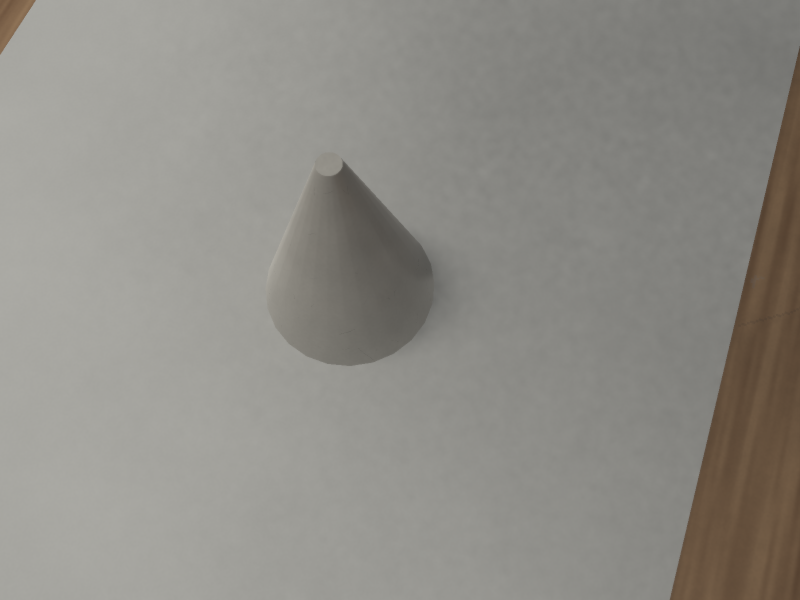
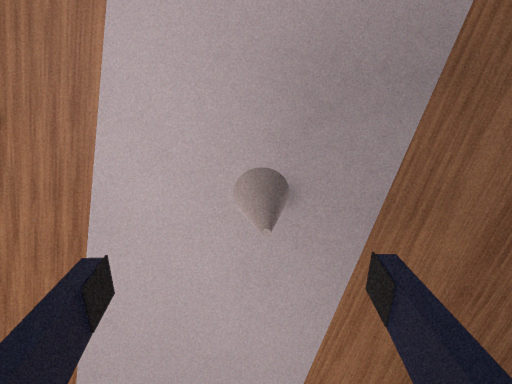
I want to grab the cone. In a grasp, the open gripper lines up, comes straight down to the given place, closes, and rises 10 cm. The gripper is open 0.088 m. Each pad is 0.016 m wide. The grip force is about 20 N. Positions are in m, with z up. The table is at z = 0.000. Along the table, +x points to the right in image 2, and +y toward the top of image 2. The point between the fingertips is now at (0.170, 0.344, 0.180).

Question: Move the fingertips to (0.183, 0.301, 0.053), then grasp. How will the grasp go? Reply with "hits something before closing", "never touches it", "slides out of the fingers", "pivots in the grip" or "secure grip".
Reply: secure grip
